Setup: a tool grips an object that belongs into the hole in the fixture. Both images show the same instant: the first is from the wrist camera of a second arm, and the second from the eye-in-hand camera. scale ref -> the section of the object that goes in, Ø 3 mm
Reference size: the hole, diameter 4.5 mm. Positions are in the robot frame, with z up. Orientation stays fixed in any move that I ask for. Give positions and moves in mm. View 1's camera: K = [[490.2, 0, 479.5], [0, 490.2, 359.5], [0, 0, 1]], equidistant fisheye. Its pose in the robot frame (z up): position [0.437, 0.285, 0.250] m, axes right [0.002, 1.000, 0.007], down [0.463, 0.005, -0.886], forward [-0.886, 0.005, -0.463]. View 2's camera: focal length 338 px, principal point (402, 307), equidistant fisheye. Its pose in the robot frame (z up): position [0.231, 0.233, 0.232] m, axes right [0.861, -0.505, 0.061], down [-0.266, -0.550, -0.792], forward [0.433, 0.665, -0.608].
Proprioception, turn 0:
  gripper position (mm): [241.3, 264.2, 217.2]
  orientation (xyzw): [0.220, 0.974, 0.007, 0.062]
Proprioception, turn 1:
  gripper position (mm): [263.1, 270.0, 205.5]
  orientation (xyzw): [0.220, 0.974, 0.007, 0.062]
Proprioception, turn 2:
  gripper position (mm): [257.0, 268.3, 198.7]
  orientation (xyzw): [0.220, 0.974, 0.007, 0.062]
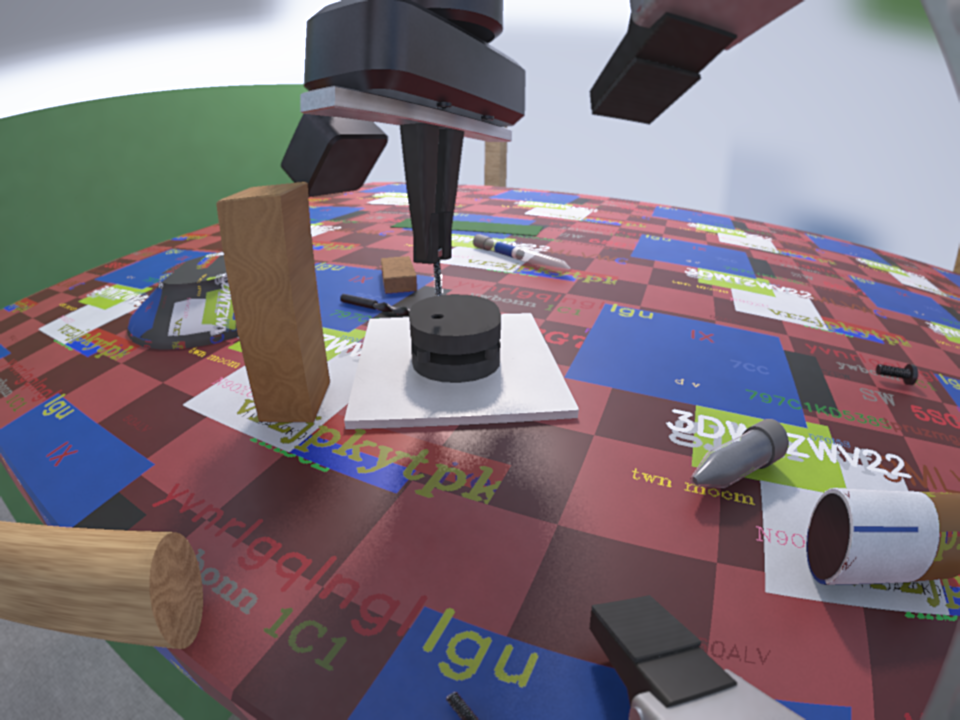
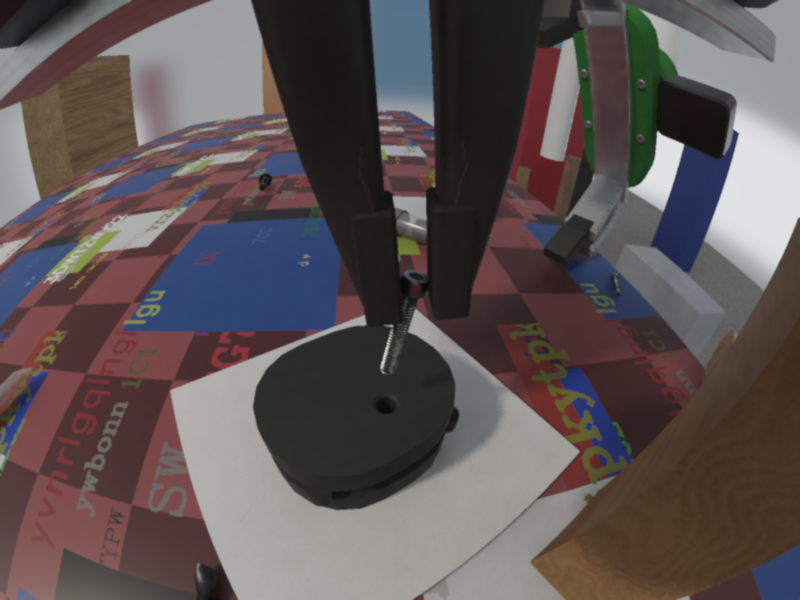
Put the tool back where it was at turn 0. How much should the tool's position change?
[-15.7, -4.1, 18.5]
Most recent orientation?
[0.220, 0.974, 0.007, 0.062]
